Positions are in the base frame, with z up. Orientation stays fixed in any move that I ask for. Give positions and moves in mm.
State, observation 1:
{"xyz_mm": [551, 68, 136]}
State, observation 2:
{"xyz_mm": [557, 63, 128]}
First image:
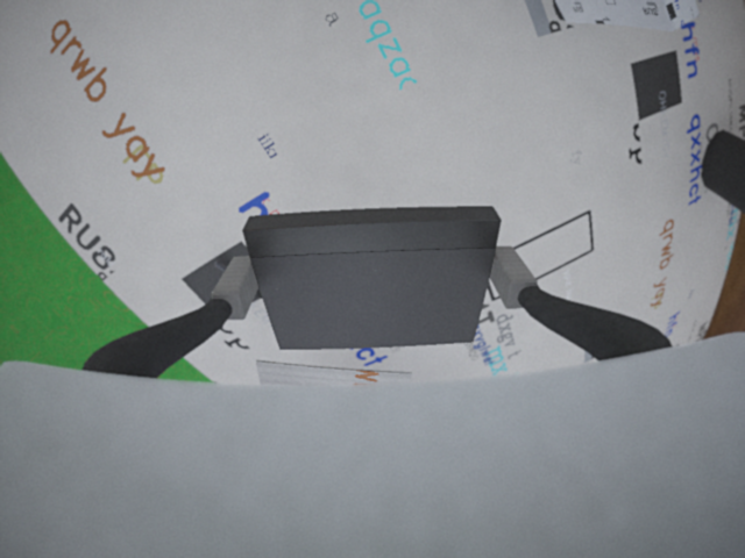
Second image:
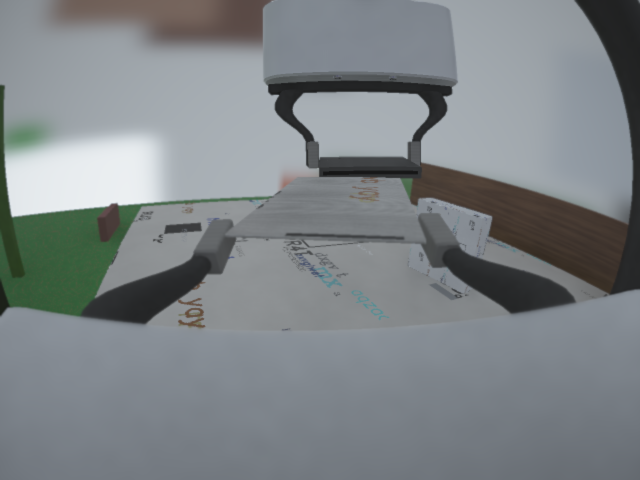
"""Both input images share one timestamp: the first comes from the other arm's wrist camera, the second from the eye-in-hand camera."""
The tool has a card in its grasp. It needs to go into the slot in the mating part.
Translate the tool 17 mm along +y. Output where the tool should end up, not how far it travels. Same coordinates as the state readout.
[557, 80, 128]
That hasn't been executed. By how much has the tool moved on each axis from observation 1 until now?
[6, -5, -8]
